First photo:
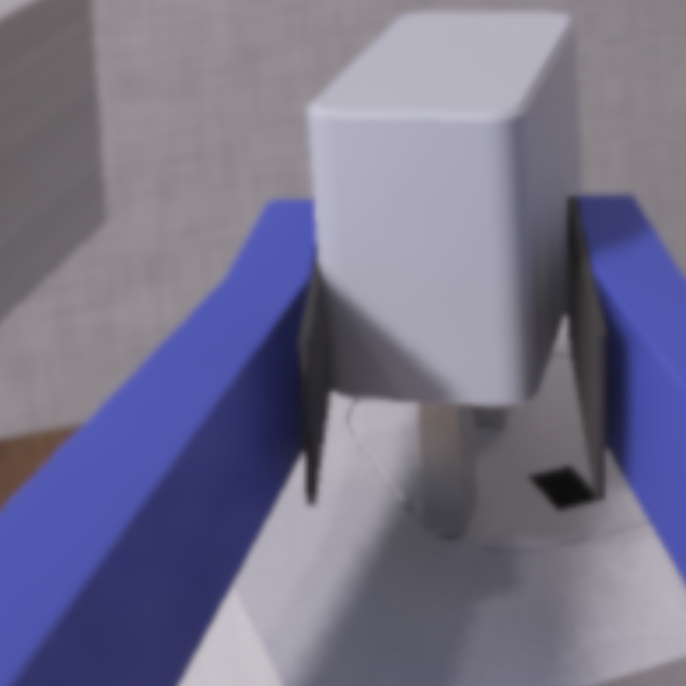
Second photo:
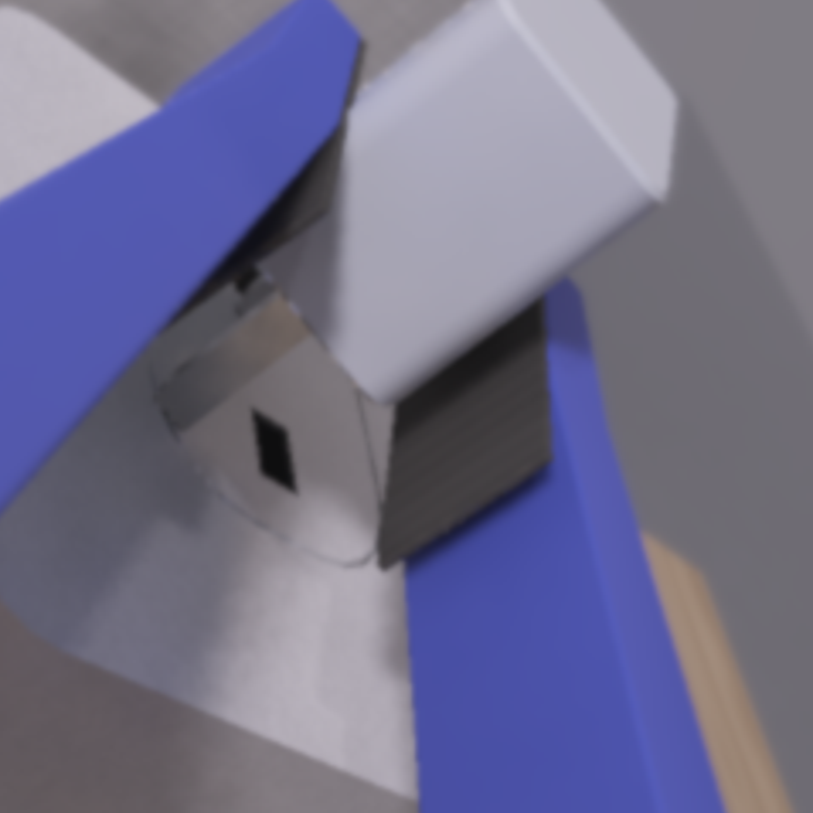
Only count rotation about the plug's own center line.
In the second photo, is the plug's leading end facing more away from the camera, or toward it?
Away
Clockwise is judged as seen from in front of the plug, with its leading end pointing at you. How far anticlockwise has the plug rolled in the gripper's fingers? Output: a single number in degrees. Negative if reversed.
13
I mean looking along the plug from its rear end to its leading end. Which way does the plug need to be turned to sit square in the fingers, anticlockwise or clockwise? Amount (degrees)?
13° anticlockwise
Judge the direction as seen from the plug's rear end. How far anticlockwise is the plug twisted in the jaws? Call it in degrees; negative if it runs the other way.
-13
